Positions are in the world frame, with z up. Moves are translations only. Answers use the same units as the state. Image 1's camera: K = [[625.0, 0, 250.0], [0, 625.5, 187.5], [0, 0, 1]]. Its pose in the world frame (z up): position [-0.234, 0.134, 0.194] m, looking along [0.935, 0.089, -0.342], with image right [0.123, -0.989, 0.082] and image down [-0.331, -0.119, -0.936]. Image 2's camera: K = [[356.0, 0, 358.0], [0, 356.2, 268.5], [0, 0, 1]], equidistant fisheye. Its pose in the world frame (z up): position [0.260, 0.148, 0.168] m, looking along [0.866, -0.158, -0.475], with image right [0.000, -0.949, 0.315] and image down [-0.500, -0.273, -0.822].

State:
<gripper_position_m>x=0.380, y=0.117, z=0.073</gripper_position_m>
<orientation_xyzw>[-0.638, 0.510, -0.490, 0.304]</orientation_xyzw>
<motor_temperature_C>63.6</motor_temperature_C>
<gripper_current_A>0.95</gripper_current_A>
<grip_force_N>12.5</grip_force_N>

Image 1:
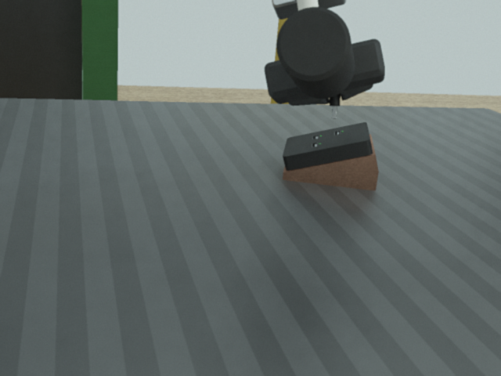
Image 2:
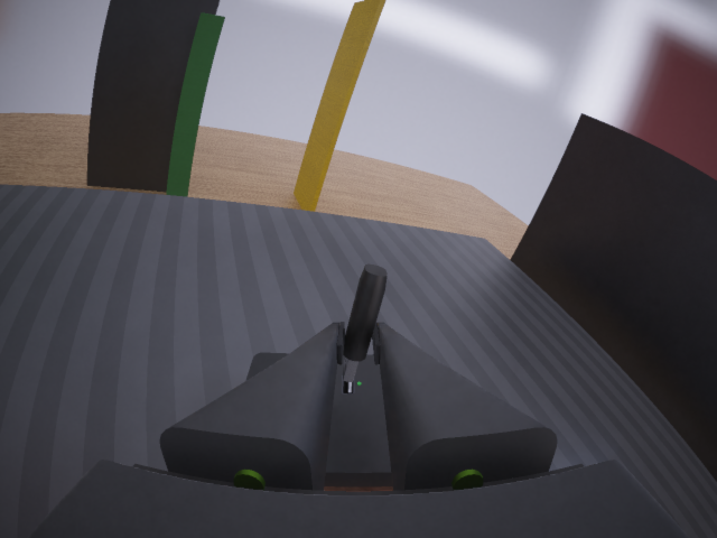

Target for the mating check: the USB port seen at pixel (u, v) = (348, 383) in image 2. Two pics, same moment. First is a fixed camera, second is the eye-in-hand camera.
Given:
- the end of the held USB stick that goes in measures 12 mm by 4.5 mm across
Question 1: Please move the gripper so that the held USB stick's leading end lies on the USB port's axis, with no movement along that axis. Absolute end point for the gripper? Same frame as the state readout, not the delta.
x=0.389, y=0.117, z=0.073

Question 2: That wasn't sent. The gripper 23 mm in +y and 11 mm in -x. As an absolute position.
x=0.369, y=0.140, z=0.073
